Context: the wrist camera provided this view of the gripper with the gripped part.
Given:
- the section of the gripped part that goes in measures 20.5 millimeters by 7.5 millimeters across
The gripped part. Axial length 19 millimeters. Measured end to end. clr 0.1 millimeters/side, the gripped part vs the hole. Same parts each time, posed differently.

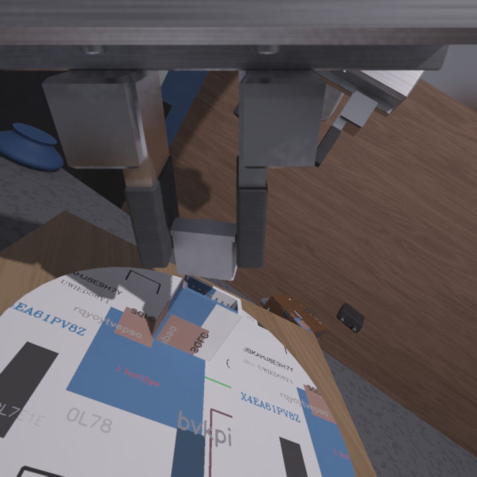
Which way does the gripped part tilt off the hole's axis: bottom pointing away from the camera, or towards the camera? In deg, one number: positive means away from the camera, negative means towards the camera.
23
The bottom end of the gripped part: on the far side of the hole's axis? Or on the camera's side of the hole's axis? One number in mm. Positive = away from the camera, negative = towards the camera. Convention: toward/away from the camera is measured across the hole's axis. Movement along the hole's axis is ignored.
1.0
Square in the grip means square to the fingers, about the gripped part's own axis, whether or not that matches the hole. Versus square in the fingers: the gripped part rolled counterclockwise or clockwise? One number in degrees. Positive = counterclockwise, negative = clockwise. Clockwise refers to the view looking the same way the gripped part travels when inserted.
-10
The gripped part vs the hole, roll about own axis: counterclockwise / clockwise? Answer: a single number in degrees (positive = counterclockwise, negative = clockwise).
-10
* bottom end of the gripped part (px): (207, 271)
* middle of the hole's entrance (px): (213, 293)
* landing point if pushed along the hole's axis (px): (199, 283)
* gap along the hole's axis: 5.8 mm

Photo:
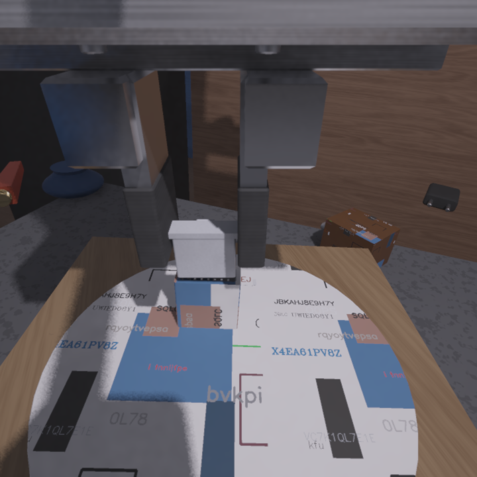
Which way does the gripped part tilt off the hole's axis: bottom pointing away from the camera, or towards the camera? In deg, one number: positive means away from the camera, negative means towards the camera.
1
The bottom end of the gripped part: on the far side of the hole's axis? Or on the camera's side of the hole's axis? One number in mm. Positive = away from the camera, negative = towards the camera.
-2.6
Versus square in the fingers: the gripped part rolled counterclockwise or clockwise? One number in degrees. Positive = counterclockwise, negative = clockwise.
0
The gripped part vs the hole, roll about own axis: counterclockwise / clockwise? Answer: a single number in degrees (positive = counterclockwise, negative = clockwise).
0
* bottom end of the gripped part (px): (207, 271)
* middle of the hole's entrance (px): (208, 273)
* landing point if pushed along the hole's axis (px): (207, 278)
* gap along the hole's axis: 3.6 mm
